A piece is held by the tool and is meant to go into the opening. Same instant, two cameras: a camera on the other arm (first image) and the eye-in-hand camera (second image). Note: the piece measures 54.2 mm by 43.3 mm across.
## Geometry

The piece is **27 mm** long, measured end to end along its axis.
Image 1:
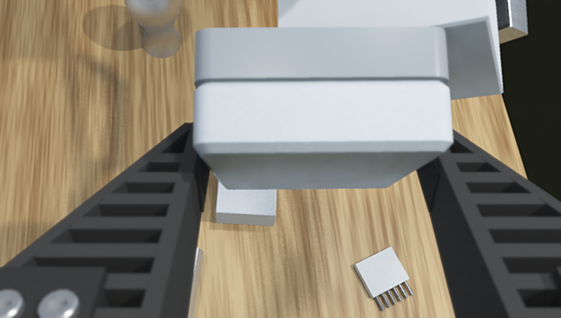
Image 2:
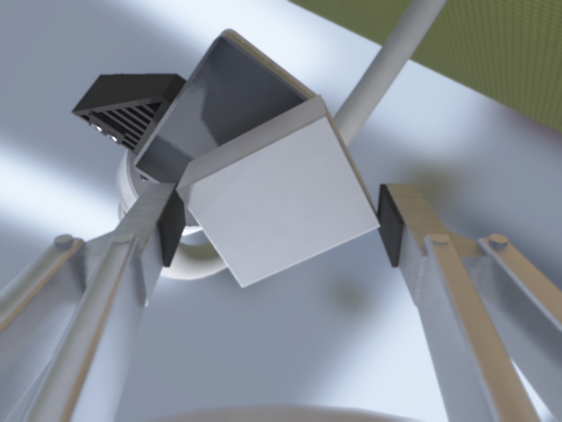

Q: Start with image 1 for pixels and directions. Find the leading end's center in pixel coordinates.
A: (403, 77)
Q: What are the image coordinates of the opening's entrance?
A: (311, 77)
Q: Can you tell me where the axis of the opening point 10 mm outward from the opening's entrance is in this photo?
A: (310, 39)
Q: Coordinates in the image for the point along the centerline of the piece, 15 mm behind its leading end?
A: (400, 20)
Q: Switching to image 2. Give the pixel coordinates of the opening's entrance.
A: (230, 143)
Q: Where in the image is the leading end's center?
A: (280, 177)
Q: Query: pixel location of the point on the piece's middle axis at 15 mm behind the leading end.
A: (280, 194)
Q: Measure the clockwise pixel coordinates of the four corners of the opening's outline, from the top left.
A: (221, 36), (329, 120), (237, 232), (134, 166)
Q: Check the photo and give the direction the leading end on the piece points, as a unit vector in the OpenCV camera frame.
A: [0.00, -0.45, 0.89]
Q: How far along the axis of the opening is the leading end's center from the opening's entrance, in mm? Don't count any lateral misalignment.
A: 0.1 mm
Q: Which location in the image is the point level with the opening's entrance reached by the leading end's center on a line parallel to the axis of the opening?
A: (280, 177)
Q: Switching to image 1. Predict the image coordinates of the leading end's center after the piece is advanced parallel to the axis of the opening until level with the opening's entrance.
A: (403, 77)
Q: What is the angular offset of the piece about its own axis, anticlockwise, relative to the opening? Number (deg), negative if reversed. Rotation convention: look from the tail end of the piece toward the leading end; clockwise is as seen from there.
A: -25
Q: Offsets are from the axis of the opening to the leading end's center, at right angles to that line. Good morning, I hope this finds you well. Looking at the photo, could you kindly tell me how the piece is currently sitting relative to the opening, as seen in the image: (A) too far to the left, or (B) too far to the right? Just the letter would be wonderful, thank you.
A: B
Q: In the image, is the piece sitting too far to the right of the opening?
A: Yes
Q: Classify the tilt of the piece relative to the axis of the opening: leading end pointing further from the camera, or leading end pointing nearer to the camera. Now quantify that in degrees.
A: 0°
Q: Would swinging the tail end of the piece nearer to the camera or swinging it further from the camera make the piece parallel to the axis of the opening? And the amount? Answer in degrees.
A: 0°
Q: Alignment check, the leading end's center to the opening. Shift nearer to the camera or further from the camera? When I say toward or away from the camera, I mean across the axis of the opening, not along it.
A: nearer
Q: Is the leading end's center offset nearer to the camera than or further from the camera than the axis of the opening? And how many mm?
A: further, 4.2 mm
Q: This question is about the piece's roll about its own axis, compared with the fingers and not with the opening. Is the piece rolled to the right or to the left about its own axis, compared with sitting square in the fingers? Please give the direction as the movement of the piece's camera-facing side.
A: right
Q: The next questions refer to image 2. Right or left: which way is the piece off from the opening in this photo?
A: It's off to the right.
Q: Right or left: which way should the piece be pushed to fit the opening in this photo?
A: It should be pushed to the left.
